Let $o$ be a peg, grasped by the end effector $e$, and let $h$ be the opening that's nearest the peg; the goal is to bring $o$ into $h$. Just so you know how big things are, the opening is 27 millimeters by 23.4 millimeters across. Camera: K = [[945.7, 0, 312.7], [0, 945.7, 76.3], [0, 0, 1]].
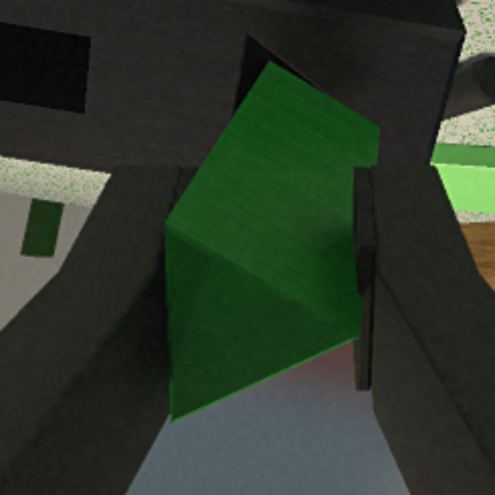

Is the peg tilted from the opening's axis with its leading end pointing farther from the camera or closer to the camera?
farther
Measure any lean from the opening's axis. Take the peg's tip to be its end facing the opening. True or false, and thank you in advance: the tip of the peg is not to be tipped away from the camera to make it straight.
True
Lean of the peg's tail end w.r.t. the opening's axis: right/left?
left
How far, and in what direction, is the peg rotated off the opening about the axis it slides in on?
11 degrees counterclockwise
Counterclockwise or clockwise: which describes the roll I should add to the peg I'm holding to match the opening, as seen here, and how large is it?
Clockwise, 11°.
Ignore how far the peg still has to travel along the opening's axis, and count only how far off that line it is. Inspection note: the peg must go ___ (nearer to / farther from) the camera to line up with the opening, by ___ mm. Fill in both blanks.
Farther from, 1.0 mm
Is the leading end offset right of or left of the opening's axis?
right
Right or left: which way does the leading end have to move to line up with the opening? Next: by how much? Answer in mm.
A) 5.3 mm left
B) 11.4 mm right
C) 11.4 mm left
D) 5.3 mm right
A
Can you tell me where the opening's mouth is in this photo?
(278,107)
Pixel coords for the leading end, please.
(306,123)
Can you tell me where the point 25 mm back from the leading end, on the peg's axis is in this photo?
(289,169)
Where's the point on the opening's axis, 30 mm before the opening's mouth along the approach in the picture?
(271,196)
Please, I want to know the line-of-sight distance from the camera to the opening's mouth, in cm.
17.6 cm
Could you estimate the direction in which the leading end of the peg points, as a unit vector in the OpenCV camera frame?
[0.10, -0.23, 0.97]
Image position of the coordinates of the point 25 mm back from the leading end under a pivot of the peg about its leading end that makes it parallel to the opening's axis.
(305,200)
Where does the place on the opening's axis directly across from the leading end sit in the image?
(276,127)
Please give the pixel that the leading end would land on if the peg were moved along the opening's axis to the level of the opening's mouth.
(306,104)
